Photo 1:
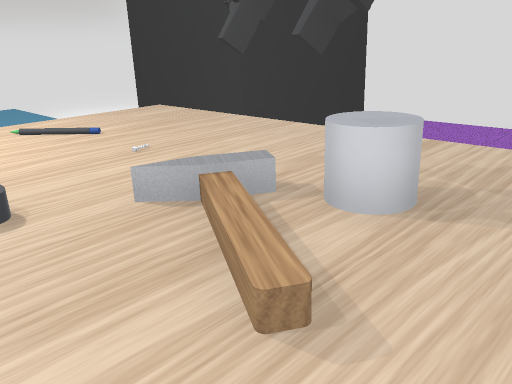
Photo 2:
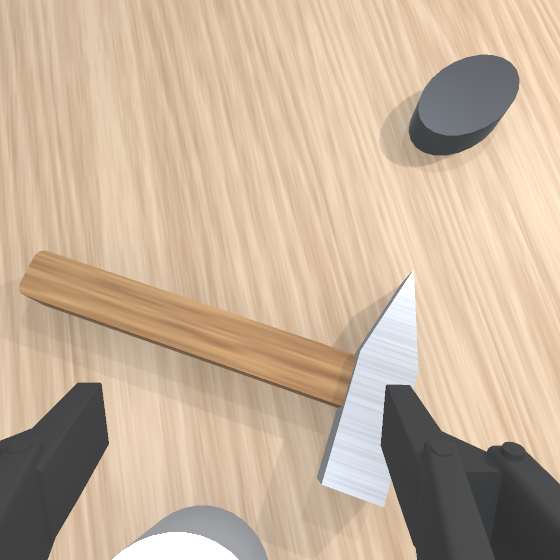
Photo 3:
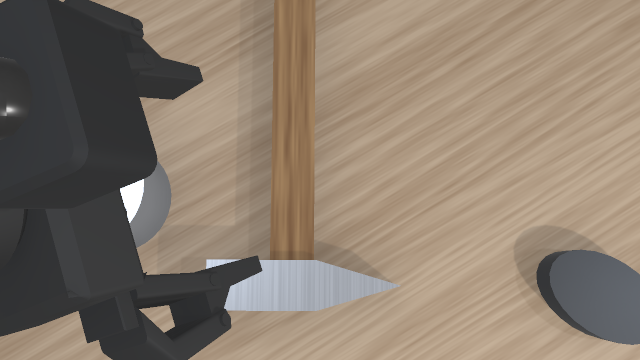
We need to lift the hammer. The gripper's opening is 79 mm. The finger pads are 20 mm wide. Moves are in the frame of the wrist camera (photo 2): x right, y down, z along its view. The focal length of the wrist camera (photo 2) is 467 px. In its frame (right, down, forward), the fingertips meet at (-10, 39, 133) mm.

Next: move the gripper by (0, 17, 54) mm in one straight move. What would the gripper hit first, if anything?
Nothing
